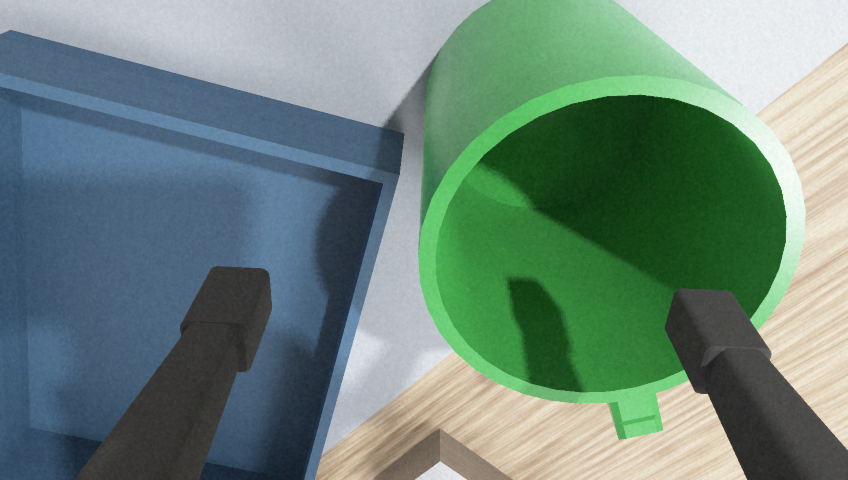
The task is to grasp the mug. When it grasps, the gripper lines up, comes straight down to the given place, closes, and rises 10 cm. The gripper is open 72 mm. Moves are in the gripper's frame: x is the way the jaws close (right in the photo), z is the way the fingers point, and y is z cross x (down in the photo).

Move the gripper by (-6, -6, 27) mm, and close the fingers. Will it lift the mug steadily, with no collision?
Yes

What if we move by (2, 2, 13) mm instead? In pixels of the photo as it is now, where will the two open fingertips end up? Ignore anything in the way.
(296, 264) and (657, 281)

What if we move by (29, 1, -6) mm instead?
(430, 319) and (841, 338)

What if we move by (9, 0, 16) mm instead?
(335, 248) and (690, 265)

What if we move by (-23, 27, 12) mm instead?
(185, 359) and (519, 375)

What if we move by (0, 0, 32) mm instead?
(302, 209) and (625, 225)
